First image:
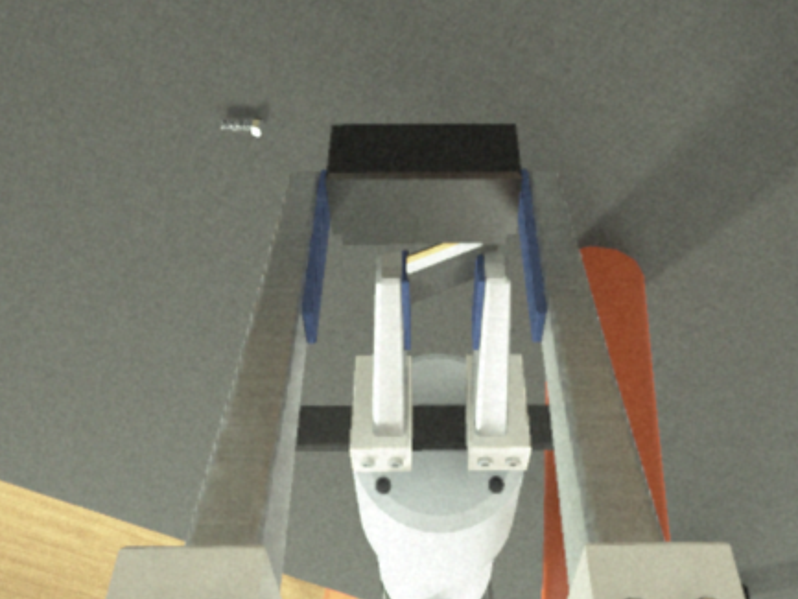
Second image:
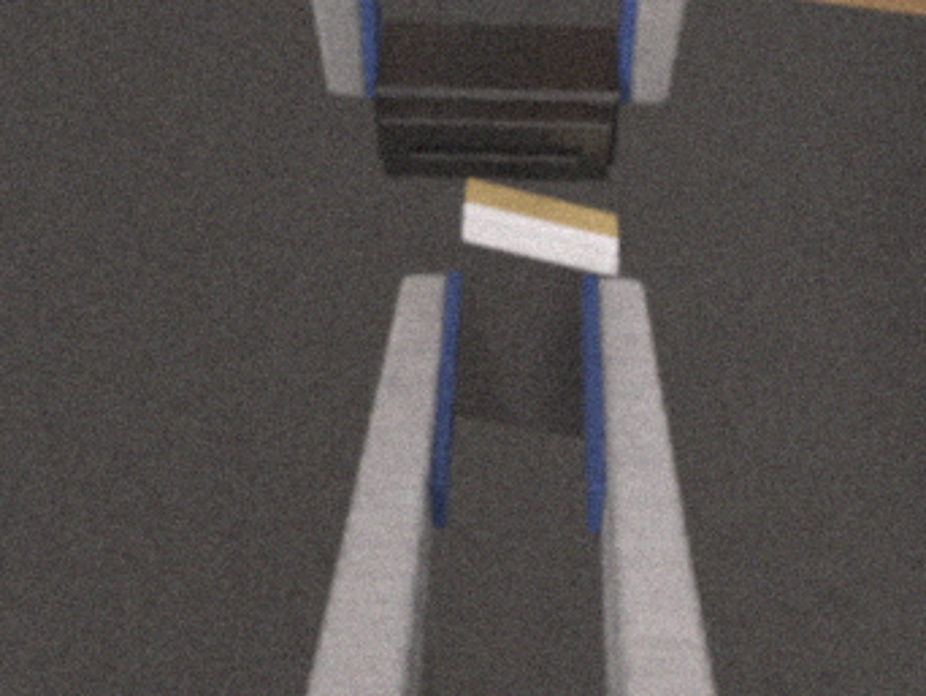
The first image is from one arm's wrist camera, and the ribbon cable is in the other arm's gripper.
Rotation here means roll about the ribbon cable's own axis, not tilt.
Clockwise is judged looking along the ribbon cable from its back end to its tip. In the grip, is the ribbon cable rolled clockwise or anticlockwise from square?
Clockwise

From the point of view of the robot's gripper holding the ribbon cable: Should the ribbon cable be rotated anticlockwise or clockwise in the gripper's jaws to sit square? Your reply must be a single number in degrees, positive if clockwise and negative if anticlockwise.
-22
